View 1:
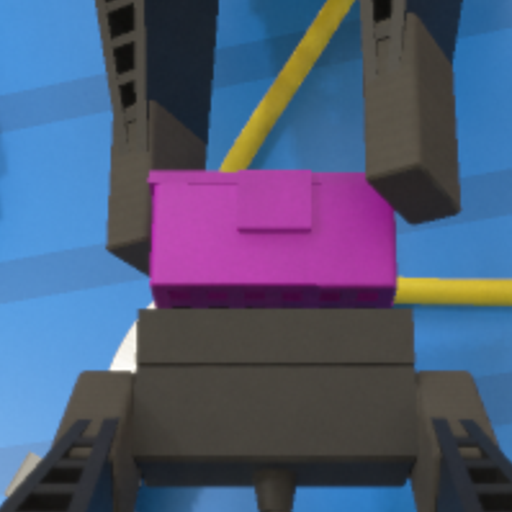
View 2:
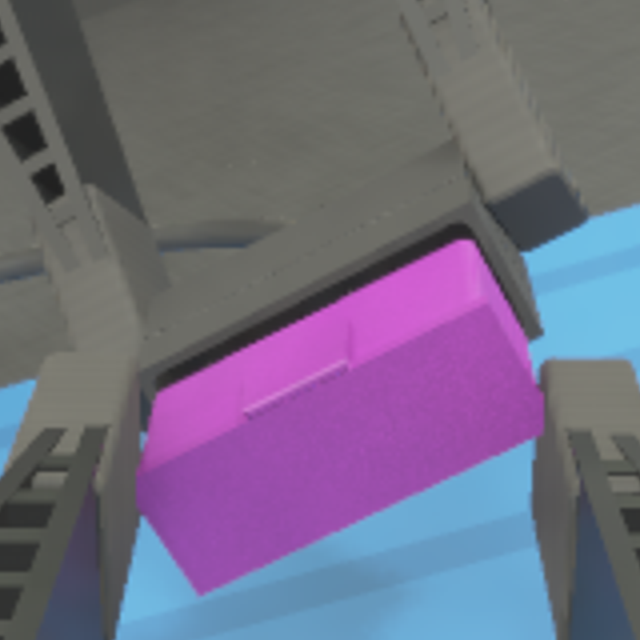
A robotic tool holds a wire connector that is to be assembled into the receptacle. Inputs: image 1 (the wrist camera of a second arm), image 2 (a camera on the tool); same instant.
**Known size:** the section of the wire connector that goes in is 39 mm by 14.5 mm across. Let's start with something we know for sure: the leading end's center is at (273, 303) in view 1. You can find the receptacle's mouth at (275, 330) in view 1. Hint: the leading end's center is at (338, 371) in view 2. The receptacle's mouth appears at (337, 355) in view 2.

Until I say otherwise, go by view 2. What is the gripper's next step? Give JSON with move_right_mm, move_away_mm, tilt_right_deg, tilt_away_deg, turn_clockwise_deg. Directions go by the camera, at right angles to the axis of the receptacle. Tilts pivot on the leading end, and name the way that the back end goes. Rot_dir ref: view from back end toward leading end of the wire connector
{"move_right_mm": -0.2, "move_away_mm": 0.2, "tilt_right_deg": 0, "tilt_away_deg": 0, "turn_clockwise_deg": 0}
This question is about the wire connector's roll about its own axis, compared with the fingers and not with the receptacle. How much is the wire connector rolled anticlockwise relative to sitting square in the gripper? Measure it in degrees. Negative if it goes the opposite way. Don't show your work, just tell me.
29
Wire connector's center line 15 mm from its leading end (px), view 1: (274, 220)
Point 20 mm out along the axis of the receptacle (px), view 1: (275, 218)
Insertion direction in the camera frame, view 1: [0.00, 0.95, -0.32]
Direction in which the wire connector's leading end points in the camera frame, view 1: [-0.01, 0.95, -0.32]
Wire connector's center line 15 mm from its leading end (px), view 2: (337, 433)
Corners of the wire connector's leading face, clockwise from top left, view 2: (149, 396), (469, 233), (530, 345), (217, 498)
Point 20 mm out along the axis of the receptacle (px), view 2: (336, 436)
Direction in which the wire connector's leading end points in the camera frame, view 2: [0.02, -0.43, 0.90]
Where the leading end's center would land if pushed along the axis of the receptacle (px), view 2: (338, 353)
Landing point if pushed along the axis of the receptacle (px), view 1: (273, 330)
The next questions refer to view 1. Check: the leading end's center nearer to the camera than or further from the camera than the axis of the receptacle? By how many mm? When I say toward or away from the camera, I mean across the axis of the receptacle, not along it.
0 mm
